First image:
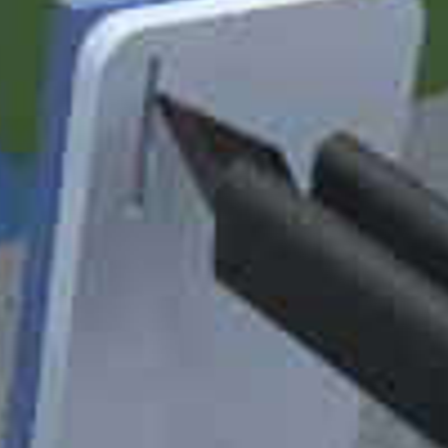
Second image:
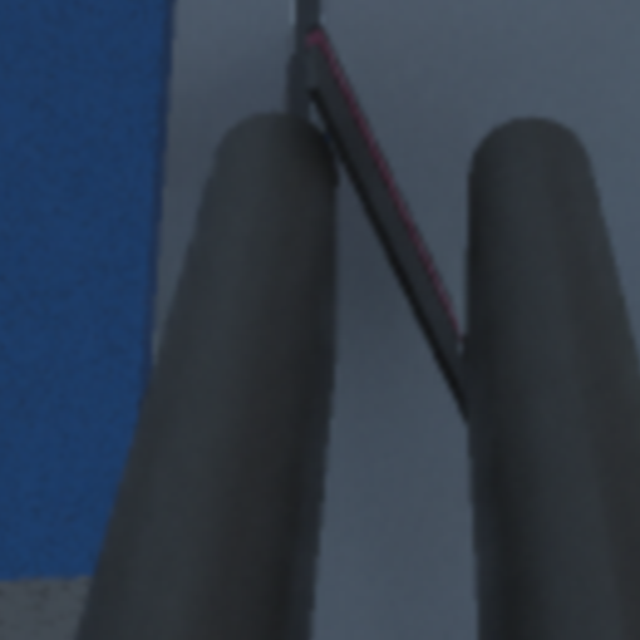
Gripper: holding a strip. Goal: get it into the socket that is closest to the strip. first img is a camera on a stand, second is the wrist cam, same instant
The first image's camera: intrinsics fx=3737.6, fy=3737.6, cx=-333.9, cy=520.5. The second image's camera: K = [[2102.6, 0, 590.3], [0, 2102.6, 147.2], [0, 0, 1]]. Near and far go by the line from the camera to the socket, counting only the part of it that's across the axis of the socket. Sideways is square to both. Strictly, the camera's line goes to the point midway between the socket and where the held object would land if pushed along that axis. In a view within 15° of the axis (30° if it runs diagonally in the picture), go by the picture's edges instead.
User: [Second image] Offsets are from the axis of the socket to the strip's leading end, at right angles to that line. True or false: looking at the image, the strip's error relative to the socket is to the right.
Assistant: True

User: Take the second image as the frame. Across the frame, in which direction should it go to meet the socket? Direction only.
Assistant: left

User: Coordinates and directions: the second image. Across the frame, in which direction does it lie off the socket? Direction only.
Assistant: right

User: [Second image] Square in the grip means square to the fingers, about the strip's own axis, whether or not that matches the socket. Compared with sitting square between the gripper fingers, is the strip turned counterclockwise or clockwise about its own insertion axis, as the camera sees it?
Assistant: Counterclockwise

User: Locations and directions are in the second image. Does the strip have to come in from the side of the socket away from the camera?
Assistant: Yes

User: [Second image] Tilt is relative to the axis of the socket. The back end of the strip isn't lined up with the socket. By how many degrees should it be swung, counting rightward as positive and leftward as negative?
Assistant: -2°

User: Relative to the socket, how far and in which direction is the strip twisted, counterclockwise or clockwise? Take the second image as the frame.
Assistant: It's twisted 30° counterclockwise.

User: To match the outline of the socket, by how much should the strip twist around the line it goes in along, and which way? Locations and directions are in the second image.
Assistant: Clockwise, 30°.

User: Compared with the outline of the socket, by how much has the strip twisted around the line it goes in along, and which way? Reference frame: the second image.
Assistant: Anticlockwise, 30°.

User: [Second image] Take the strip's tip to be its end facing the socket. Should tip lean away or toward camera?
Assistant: toward

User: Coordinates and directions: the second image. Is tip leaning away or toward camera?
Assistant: away

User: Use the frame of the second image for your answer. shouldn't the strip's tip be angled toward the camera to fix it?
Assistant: yes
